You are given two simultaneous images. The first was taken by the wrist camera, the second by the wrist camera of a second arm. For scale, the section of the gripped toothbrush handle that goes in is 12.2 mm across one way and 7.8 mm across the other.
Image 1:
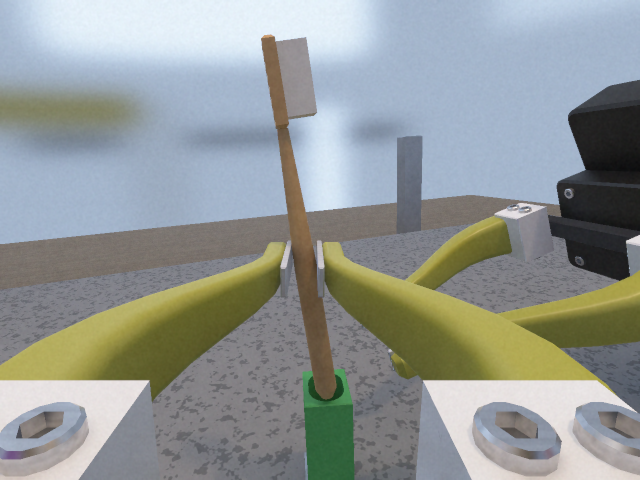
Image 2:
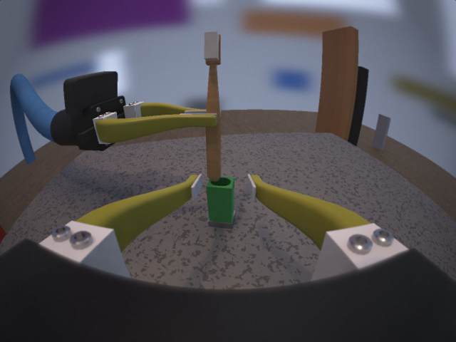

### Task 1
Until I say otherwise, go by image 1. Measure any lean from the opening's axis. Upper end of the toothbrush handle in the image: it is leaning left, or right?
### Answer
left
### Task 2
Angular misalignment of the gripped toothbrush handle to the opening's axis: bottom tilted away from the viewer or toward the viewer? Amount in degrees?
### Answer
1° away
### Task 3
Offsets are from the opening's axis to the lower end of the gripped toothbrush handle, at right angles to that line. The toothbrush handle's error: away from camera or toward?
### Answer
Toward the camera.
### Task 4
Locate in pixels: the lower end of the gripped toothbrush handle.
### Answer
[326, 392]
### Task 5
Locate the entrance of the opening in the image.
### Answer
[325, 386]
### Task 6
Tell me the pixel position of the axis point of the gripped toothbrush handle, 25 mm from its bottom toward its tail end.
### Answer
[316, 331]
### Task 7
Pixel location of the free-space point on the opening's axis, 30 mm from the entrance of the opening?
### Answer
[322, 314]
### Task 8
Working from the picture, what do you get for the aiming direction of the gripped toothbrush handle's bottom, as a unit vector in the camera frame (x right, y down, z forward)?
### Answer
[0.15, 0.96, 0.22]
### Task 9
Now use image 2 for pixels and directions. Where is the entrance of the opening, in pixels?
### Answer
[220, 181]
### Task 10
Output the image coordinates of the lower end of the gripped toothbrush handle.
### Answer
[214, 179]
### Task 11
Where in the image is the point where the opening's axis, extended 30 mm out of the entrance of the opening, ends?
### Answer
[219, 149]
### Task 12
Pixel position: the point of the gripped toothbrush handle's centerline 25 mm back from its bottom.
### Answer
[213, 152]
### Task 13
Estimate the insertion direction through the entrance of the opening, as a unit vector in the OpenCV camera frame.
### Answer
[0.01, 0.87, 0.49]
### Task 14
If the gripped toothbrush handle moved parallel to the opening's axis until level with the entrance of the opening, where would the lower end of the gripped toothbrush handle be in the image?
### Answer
[214, 181]
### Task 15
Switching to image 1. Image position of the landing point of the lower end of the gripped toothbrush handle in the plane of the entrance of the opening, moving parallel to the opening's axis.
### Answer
[326, 395]
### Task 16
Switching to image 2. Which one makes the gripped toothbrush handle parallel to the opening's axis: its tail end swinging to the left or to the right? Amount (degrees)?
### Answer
1° left
